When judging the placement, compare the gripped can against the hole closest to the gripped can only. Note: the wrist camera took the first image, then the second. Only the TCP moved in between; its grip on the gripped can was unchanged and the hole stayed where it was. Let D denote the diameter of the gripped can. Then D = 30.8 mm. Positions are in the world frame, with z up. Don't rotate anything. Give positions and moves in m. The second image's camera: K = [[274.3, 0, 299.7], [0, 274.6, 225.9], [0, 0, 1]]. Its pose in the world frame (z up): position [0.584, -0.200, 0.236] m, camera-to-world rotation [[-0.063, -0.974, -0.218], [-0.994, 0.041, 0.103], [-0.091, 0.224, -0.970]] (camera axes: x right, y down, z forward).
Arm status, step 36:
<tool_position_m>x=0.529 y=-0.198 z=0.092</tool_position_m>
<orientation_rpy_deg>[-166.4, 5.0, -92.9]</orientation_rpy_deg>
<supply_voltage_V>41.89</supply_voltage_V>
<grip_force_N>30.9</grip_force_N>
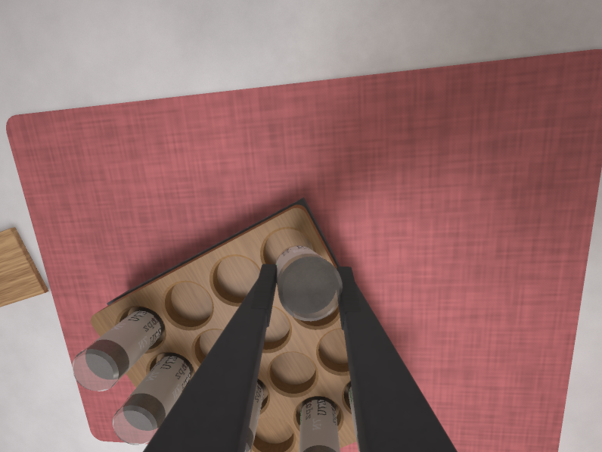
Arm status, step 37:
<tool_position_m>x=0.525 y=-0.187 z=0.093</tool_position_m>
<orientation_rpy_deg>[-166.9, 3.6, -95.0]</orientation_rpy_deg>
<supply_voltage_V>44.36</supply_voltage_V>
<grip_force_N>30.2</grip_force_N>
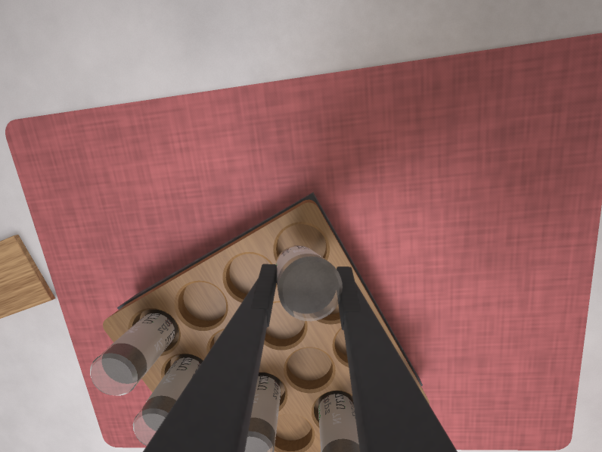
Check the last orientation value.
[-166.9, 3.6, -95.0]

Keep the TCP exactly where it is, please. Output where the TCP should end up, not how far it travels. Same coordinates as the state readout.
x=0.525 y=-0.187 z=0.093
